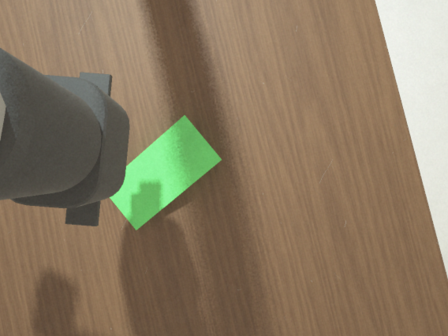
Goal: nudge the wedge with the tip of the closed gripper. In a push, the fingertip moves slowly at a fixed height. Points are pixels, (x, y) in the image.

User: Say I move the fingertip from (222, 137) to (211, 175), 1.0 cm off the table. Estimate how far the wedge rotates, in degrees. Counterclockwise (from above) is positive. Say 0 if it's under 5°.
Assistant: -26
